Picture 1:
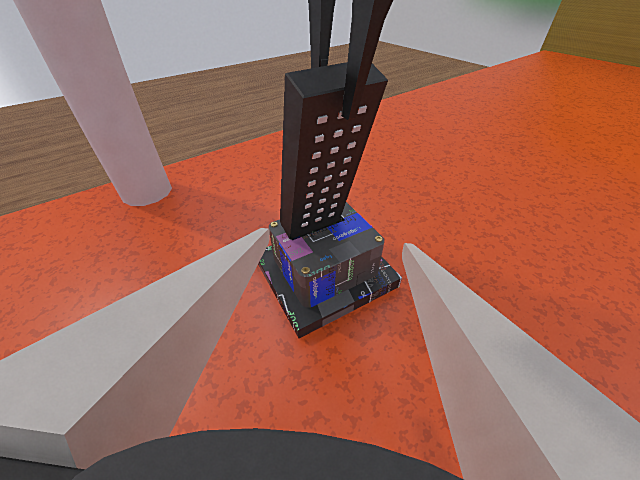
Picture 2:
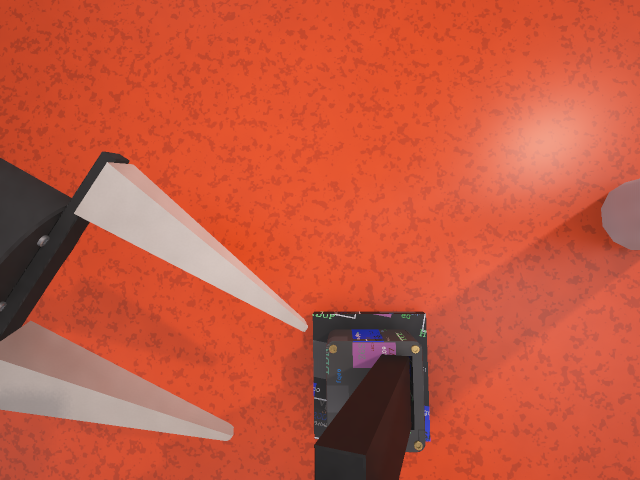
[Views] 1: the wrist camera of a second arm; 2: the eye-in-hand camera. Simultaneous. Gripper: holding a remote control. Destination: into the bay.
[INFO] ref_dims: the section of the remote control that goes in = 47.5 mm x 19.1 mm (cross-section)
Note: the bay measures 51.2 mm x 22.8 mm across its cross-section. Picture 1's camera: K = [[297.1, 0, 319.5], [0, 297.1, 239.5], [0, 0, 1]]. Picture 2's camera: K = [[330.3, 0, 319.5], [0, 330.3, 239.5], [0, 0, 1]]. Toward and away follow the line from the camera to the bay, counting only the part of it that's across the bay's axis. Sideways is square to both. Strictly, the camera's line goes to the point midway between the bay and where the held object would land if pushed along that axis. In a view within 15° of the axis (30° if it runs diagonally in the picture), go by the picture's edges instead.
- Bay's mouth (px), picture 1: (313, 222)
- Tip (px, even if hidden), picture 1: (310, 221)
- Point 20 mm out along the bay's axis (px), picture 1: (312, 203)
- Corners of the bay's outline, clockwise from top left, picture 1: (280, 224), (331, 206), (345, 220), (292, 240)
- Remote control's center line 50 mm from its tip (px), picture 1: (317, 182)
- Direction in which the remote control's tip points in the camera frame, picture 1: [-0.13, 0.50, 0.86]
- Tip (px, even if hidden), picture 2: (396, 389)
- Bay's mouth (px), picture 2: (397, 392)
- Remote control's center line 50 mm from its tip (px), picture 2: (382, 421)
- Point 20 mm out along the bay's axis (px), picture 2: (402, 404)
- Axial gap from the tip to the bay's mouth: 3.0 mm
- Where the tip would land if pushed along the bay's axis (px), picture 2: (395, 387)
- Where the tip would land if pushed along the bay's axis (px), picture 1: (310, 224)
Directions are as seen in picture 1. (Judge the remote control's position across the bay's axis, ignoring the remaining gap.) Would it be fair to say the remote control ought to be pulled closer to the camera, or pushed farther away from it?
pushed
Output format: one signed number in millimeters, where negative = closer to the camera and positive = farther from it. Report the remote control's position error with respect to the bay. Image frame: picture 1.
-2.4
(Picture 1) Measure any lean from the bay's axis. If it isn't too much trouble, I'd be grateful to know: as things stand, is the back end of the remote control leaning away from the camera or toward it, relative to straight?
Toward
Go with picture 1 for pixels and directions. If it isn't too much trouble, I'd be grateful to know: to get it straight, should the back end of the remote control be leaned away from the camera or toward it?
Away
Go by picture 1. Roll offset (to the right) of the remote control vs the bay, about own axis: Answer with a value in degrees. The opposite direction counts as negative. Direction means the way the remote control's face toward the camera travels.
0.0
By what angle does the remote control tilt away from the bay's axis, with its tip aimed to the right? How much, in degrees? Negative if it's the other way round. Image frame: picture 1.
-7.5
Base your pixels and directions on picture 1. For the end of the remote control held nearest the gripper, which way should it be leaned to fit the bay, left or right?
left
